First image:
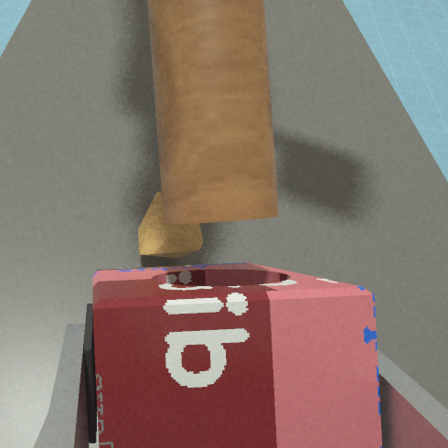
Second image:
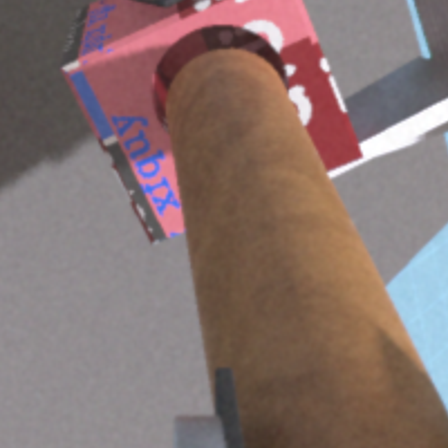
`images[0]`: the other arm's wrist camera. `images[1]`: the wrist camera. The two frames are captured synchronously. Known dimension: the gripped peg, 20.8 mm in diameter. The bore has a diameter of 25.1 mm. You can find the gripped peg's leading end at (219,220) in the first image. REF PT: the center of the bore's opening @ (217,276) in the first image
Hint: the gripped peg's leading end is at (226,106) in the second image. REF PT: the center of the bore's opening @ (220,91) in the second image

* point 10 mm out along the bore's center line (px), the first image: (215,223)
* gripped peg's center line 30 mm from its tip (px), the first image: (207,61)
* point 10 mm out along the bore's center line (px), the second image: (224,110)
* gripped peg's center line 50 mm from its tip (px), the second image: (271,246)
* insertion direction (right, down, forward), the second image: [0.01, -0.41, 0.91]
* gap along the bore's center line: 10.7 mm
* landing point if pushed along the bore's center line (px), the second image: (221,87)
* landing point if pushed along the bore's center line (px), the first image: (222,276)

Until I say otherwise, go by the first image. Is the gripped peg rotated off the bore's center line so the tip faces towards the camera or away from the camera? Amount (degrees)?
away, 2.1°

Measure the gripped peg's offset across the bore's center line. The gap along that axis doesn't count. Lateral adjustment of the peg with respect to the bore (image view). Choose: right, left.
Left

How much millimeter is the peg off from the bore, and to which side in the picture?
0.8 mm to the right

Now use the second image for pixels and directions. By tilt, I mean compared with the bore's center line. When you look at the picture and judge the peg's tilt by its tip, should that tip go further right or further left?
The tip should go further right.

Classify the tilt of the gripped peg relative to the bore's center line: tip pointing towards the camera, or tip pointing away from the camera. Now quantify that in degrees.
towards, 1.6°

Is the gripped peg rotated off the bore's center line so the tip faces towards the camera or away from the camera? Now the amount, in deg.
towards, 1.6°
